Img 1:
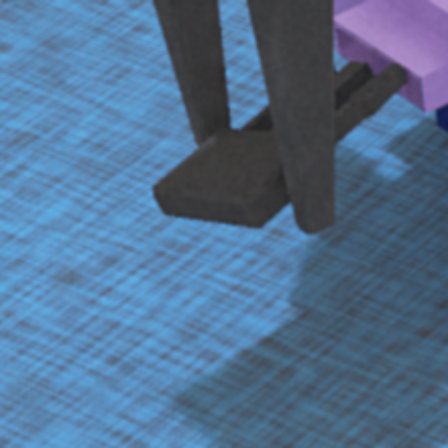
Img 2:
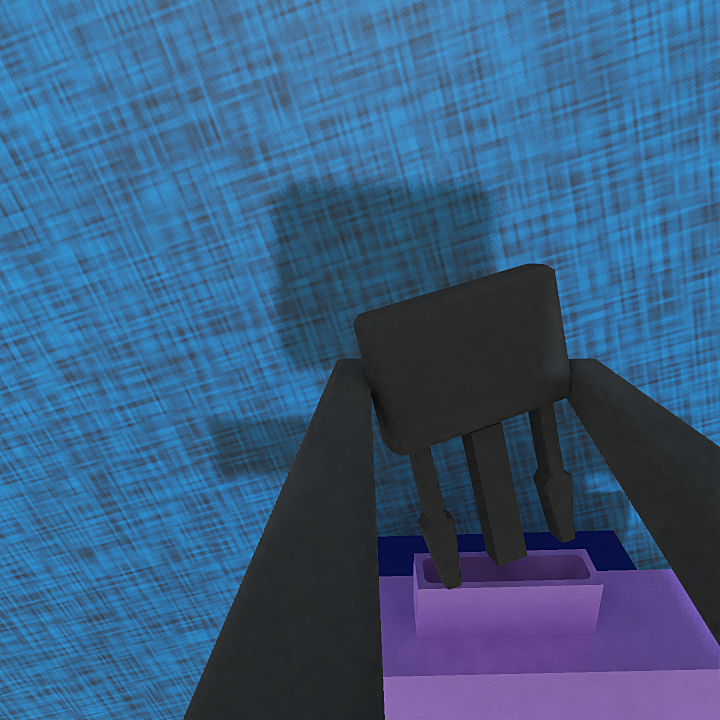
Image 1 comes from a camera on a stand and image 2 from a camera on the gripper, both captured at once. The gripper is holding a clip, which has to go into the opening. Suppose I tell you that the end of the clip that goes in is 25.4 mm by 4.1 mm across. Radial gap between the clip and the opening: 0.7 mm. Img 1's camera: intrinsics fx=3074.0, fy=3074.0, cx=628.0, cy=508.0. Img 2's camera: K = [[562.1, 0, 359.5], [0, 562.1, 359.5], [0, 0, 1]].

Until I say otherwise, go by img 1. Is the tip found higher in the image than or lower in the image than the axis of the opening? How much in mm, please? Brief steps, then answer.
Tip at (365, 69), opening at (377, 65)
Gap along the axis ≈ 2.8 mm
Pushed straight in, it lands at (377, 63)
Its miss has a component of 1.8 px up in the image
Scale that way ≈ 5.43 px/mm
Offset = 1.8 / 5.43 = 0.3 mm
So: Higher, 0.3 mm

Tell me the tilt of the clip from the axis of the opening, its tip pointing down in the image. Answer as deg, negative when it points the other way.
-13

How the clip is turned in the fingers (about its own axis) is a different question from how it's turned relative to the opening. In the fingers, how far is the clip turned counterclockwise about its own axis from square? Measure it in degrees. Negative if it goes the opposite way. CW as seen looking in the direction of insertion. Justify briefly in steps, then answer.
Across its tip, its midline runs from (360, 60) to (369, 78)
Square in the fingers, that would run from (362, 60) to (367, 78)
So it's rolled about 15° counterclockwise
So: 15

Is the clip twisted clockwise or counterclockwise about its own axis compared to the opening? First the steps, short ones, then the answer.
Across its tip, its midline runs from (360, 60) to (369, 78)
Matched to the opening, that would run from (362, 60) to (367, 78)
So it's rolled about 16° counterclockwise
So: Counterclockwise

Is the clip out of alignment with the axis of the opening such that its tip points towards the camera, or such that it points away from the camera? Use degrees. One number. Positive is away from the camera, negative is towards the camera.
5

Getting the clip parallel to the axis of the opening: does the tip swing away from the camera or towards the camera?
Towards
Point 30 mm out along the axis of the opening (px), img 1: (244, 128)
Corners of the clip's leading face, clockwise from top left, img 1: (321, 57), (400, 63), (409, 81), (331, 75)
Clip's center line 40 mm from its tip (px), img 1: (219, 195)
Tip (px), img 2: (507, 556)
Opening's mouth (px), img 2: (504, 568)
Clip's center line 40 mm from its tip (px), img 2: (459, 321)
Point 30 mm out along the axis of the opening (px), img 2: (519, 407)
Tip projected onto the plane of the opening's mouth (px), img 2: (505, 569)
